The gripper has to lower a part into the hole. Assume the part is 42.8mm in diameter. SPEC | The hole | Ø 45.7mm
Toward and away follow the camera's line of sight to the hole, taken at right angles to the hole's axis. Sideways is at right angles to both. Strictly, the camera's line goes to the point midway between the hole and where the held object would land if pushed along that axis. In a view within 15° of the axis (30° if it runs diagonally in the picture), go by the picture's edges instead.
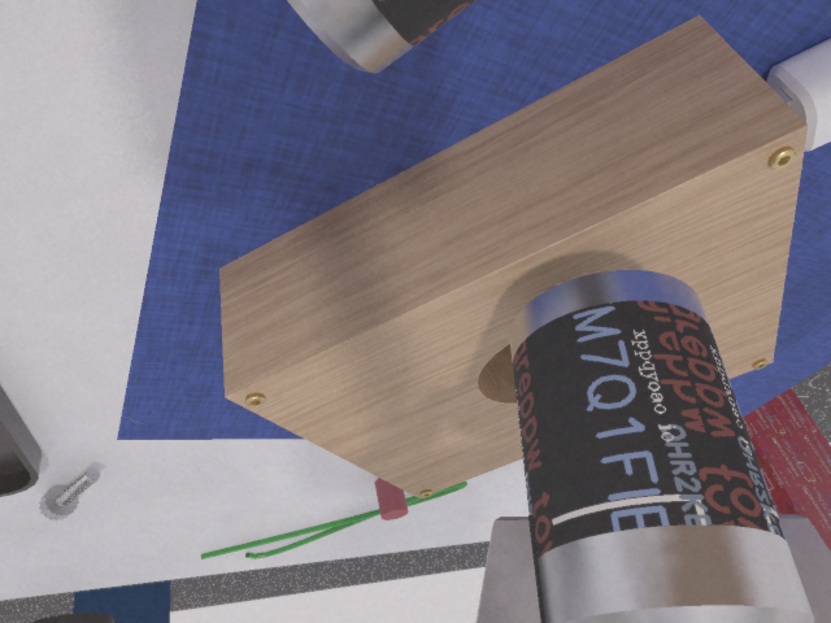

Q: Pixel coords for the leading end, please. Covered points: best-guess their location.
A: (601, 322)

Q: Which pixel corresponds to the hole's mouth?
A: (550, 365)

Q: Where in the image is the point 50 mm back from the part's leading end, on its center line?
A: (652, 546)

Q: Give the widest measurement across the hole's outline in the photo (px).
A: 152 px

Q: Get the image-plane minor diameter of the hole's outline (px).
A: 67 px

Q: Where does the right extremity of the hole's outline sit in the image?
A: (621, 335)

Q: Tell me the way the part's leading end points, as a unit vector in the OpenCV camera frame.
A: [0.00, -0.81, 0.59]

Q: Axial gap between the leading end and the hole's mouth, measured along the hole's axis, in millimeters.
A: 14.7 mm

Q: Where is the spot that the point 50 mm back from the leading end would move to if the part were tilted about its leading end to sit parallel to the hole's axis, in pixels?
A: (710, 539)

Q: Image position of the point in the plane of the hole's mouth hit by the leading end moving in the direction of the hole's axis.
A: (577, 275)

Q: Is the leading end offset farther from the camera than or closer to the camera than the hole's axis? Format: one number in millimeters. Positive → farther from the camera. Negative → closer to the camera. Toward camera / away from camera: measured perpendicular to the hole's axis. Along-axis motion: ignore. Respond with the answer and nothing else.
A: -40.2

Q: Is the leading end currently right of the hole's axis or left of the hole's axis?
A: right

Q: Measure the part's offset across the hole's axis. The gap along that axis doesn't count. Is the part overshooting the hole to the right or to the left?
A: right

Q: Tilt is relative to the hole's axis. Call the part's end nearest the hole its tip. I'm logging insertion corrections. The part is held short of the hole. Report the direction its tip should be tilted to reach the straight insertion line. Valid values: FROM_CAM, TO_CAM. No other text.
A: TO_CAM

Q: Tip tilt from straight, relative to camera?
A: 5° away from the camera.

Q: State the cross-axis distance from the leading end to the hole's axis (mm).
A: 43.5 mm
